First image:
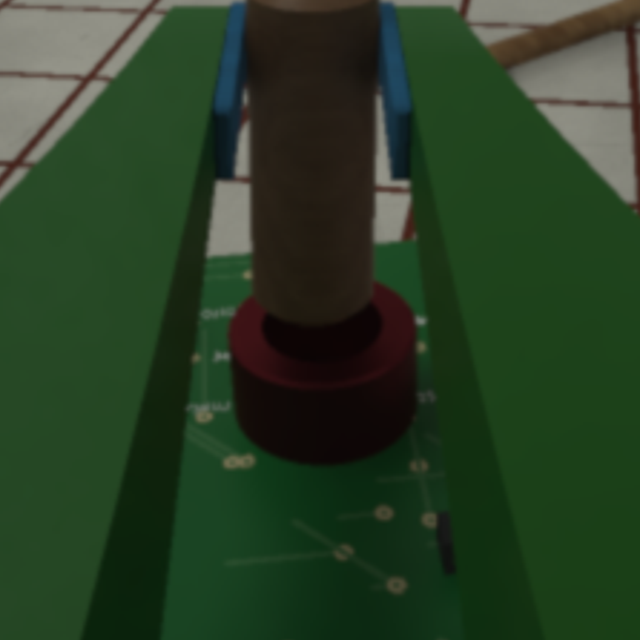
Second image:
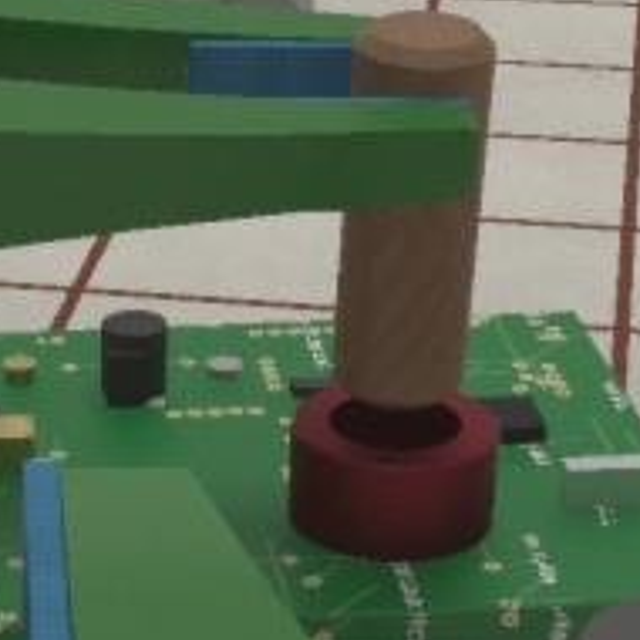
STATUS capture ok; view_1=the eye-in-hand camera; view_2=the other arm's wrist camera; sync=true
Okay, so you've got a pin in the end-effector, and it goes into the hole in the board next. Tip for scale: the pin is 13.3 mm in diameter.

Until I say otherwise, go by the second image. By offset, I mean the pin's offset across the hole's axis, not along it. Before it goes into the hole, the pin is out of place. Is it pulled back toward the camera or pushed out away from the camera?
Pushed out

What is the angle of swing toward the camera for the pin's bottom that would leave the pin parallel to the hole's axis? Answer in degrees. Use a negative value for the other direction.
2

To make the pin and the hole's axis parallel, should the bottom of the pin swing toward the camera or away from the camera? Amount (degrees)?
2 degrees toward
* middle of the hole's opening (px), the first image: (322,323)
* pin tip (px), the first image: (312,297)
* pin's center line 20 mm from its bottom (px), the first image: (312,134)
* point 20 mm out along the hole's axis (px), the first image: (314,165)
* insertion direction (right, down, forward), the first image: [0.04, 0.92, 0.40]
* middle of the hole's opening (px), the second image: (395,421)
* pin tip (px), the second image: (396,385)
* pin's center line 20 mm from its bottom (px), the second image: (411,202)
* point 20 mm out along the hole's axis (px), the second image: (406,236)
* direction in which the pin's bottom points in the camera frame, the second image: [0.00, 0.86, 0.51]
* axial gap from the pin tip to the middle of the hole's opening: 0.0035 m
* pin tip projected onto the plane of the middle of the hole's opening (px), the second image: (394,417)
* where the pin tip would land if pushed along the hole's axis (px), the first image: (313,323)

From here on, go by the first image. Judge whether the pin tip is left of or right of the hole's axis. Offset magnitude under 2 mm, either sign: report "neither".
neither

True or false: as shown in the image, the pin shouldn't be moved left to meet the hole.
True
